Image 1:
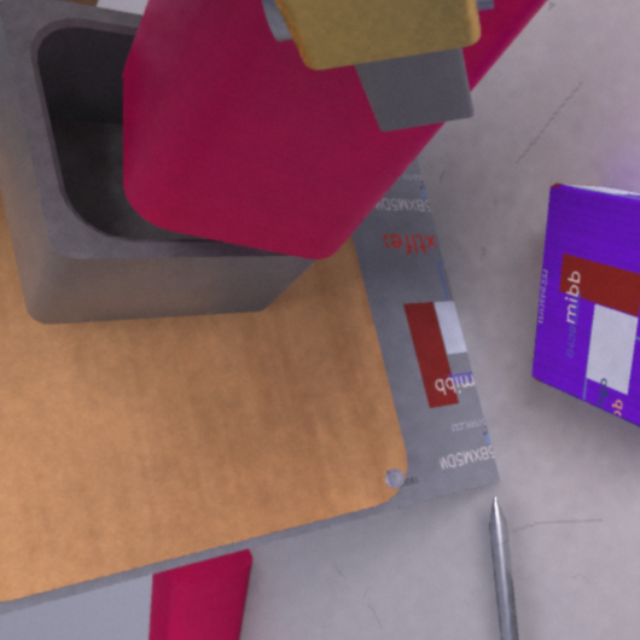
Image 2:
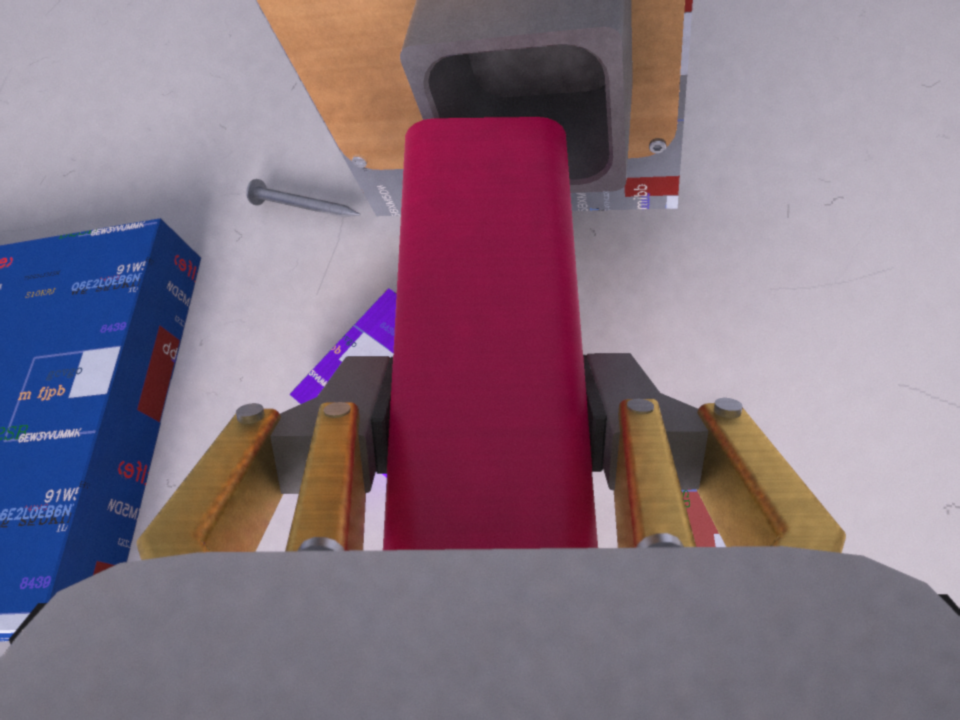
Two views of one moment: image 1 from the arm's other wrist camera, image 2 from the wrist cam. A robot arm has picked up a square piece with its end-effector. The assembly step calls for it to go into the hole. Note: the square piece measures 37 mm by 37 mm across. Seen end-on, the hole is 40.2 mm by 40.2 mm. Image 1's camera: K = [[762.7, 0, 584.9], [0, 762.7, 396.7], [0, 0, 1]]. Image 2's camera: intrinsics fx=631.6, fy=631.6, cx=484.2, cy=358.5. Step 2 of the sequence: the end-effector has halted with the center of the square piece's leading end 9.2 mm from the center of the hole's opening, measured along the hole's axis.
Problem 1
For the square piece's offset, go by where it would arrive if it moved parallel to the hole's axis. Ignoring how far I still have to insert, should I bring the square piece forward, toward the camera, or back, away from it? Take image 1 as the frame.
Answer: I should bring it back.
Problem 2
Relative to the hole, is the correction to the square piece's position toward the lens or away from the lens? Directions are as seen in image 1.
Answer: Away from the lens
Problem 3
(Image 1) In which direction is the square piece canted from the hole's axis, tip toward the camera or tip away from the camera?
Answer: Toward
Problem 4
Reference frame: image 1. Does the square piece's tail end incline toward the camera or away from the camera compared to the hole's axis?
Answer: Away
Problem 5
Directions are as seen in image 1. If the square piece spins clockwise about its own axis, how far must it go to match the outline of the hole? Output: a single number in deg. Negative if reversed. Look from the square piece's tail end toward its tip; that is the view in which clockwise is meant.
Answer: -12.1
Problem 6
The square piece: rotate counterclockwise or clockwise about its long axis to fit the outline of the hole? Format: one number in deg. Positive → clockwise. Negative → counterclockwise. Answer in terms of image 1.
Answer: -12.1
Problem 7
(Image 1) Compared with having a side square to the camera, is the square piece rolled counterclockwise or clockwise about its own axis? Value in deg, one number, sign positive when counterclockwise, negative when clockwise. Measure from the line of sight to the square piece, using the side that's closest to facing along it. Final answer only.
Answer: 23.6
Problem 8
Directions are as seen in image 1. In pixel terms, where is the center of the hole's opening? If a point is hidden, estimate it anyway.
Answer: (180,135)
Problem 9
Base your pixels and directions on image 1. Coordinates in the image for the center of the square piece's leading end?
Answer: (238,159)
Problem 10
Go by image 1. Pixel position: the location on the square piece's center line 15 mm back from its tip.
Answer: (268,107)
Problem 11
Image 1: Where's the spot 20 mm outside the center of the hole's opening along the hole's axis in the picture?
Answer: (210,77)
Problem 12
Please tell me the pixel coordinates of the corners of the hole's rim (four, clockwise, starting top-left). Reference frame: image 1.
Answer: (28,14), (264,53), (309,237), (76,236)
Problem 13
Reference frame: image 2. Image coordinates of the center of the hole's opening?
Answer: (522,126)
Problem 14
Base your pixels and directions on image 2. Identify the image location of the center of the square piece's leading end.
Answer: (485,174)
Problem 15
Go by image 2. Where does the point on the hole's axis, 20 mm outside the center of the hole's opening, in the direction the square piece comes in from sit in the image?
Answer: (511,190)
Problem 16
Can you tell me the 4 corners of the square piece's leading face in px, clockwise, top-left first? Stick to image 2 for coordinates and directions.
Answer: (400,118), (569,116), (554,218), (418,220)
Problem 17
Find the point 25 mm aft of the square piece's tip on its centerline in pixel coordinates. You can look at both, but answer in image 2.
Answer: (486,261)
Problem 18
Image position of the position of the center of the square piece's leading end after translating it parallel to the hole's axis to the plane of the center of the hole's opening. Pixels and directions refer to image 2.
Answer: (491,146)
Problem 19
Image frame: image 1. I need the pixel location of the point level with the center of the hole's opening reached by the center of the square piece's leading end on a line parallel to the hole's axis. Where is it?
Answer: (223,181)
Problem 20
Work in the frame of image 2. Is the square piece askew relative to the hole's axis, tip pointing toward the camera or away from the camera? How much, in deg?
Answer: 1.0° toward
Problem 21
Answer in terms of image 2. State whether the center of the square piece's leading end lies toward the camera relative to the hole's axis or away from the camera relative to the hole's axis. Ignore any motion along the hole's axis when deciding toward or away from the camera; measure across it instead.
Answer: Away
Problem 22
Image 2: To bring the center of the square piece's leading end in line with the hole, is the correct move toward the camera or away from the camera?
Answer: Toward
